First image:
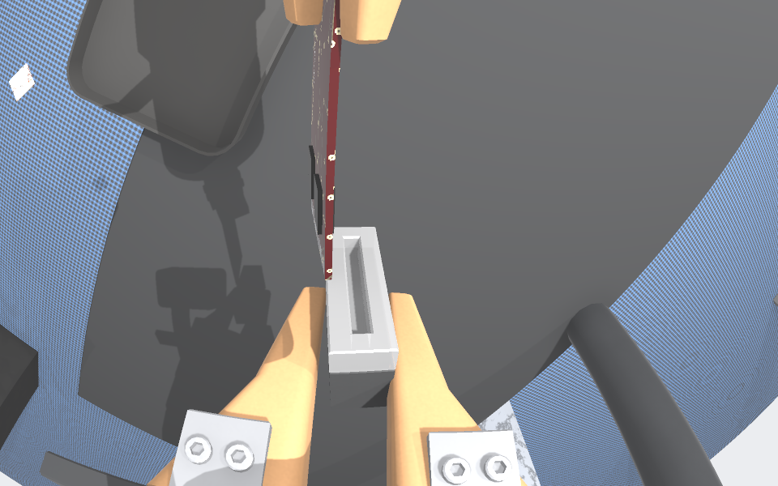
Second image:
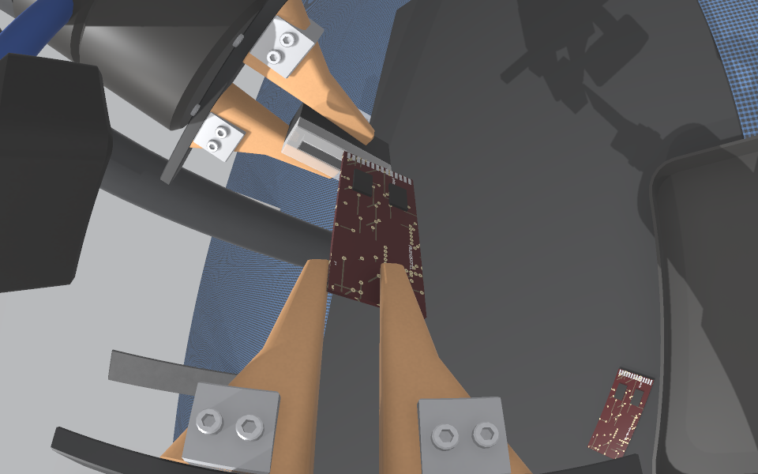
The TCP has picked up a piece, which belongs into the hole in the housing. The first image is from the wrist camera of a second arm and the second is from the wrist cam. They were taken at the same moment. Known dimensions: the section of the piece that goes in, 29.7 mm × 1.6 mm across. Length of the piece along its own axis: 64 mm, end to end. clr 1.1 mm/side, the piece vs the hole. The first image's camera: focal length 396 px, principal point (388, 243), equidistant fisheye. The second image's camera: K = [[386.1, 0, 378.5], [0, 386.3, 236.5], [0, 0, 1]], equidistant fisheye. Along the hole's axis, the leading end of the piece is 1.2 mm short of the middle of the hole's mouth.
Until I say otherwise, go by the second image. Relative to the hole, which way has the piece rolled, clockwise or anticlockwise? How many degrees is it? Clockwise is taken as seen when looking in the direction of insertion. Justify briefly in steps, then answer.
Across its tip, its midline runs from (343, 152) to (411, 181)
Matched to the hole, that would run from (345, 148) to (409, 184)
So it's rolled about 7° anticlockwise
Final answer: Anticlockwise, 7 degrees
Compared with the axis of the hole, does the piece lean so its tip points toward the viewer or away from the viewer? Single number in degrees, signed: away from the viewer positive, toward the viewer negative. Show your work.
Tip at (378, 166)
50 mm back along its center line: (378, 266)
If it were straight, that would be at (385, 268)
The difference has a component of 1.5 px toward the viewer
At about 2.19 px/mm, that's 1.5 / 2.19 = 0.7 mm
Its tail end leans asin(0.7 / 50) = 1° that way, so its tip points away from the viewer
Final answer: 1
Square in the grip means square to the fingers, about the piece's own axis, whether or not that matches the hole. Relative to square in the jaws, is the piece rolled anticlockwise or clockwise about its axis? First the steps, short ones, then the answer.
Across its tip, its midline runs from (343, 152) to (411, 181)
Square in the fingers, that would run from (340, 164) to (416, 169)
So it's rolled about 23° clockwise
Final answer: Clockwise
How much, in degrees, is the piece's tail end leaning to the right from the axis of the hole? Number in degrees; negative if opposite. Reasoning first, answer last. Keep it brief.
Tip at (378, 166)
50 mm back along its center line: (378, 266)
If it were straight, that would be at (385, 268)
The difference has a component of 6.9 px to the left
At about 3.44 px/mm, that's 6.9 / 3.44 = 2.0 mm
Its tail end leans asin(2.0 / 50) = 2° that way, so its tip points to the right
Final answer: -2
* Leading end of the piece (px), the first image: (320, 239)
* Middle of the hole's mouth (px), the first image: (355, 278)
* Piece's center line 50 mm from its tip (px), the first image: (325, 38)
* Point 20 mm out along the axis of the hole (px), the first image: (359, 206)
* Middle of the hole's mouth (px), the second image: (337, 163)
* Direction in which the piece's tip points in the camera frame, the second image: [0.00, -0.71, 0.70]
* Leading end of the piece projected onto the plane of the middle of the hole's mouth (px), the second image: (378, 165)
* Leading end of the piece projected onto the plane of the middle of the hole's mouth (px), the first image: (320, 243)
